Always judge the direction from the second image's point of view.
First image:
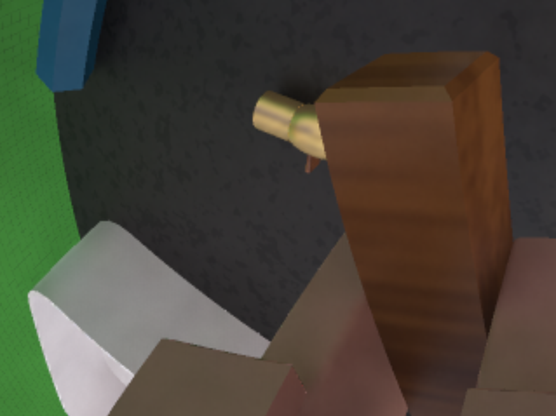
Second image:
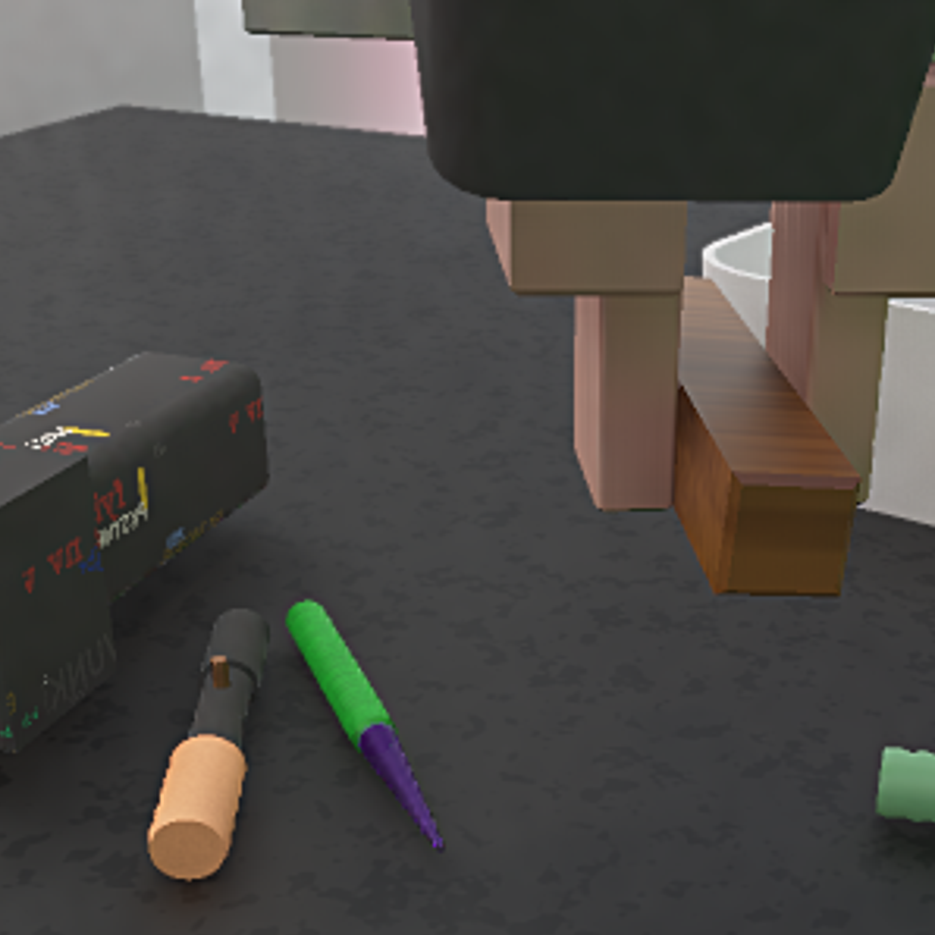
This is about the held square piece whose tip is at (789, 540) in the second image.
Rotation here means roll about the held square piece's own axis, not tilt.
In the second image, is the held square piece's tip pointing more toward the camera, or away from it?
Toward
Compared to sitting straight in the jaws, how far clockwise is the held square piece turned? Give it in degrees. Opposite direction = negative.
4
